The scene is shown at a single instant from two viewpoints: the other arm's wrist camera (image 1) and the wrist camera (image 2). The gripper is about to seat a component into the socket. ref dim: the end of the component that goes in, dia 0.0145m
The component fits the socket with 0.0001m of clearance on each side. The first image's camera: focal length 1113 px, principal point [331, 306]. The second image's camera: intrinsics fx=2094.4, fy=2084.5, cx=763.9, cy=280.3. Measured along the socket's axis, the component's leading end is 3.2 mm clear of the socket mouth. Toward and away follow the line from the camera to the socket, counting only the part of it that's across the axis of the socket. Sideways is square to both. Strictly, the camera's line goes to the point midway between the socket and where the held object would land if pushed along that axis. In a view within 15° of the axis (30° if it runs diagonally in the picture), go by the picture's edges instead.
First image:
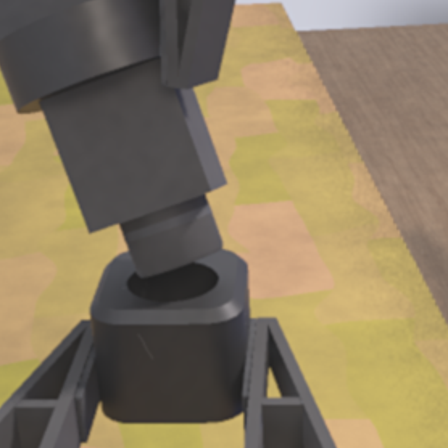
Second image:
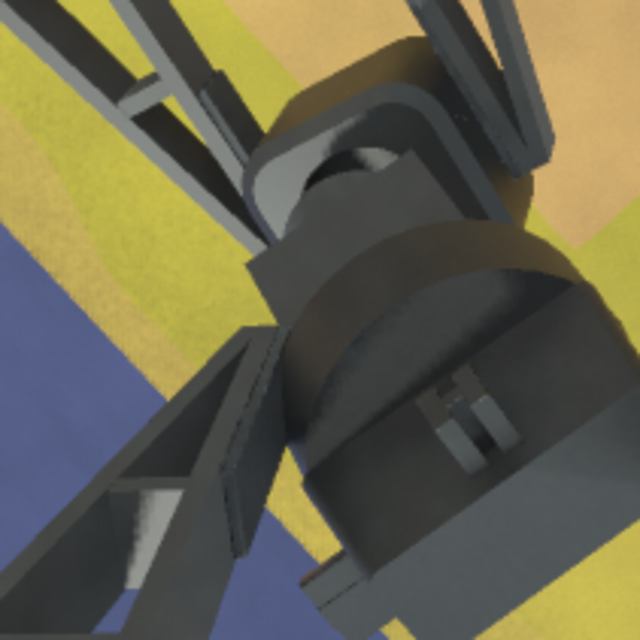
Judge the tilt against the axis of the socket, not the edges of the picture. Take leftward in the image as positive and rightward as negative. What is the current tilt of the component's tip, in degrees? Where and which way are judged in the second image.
26°
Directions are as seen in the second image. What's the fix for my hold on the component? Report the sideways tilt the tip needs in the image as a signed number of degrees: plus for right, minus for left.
26°
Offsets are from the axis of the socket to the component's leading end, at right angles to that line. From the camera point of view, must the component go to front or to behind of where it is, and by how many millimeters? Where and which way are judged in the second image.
To front, 1 mm
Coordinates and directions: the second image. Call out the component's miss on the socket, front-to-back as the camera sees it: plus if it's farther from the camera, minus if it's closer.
+1 mm
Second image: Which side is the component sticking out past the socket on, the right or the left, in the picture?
left
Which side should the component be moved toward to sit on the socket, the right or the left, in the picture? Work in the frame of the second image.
right
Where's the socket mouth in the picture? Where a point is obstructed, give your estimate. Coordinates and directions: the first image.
[172, 280]
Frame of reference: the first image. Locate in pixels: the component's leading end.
[182, 262]
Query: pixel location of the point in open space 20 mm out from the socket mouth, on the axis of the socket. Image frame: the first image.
[163, 163]
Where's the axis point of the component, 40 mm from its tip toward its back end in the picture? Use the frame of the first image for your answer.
[91, 18]
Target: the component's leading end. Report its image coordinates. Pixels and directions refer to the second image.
[350, 231]
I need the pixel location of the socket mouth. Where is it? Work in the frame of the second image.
[369, 213]
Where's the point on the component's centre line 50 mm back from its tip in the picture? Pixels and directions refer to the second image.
[518, 484]
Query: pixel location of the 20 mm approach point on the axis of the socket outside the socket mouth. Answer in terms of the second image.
[335, 285]
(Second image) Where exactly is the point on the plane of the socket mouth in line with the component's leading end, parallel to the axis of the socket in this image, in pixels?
[355, 220]
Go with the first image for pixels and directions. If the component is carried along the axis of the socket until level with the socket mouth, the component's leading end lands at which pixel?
[183, 280]
